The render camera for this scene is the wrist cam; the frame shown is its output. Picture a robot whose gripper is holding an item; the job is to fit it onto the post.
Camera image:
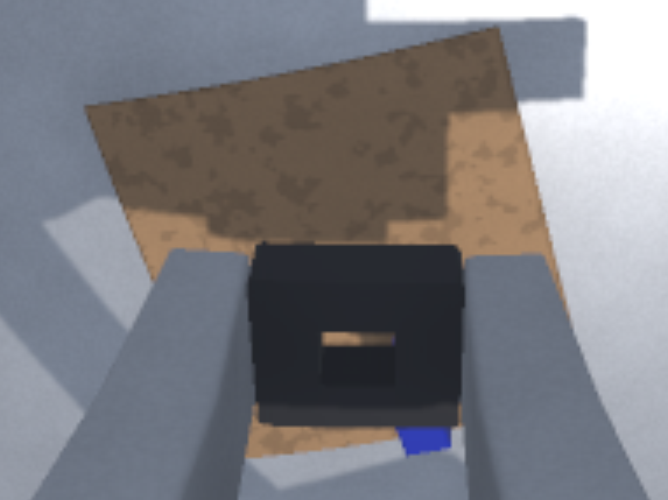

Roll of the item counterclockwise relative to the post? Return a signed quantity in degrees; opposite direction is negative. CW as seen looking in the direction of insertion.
-13.8
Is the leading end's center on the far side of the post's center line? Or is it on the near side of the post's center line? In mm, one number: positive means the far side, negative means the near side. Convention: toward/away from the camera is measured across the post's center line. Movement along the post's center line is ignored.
-29.0
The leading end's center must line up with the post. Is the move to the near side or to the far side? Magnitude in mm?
29.0 mm to the far side
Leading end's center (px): [358, 319]
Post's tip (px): [424, 439]
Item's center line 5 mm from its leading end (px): [357, 345]
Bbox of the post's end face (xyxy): [399, 423, 448, 455]
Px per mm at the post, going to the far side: 4.8
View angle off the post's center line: 45.4°
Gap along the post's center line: 7.7 mm
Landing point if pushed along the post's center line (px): [359, 281]
